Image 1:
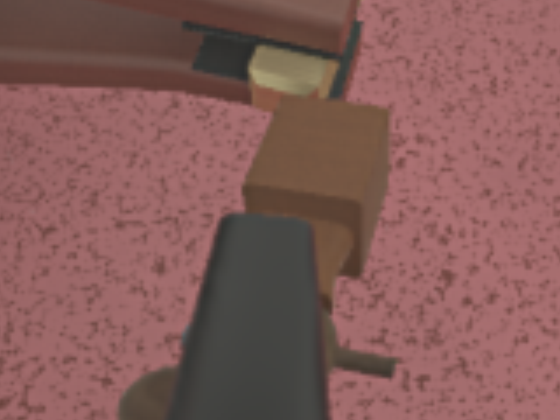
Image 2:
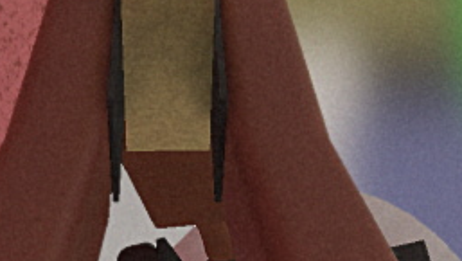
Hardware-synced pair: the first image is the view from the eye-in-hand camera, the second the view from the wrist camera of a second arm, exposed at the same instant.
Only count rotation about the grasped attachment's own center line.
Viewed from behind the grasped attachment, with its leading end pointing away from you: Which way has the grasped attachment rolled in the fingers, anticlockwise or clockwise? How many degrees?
9 degrees anticlockwise

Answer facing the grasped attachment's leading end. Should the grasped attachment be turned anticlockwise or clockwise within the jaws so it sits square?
anticlockwise
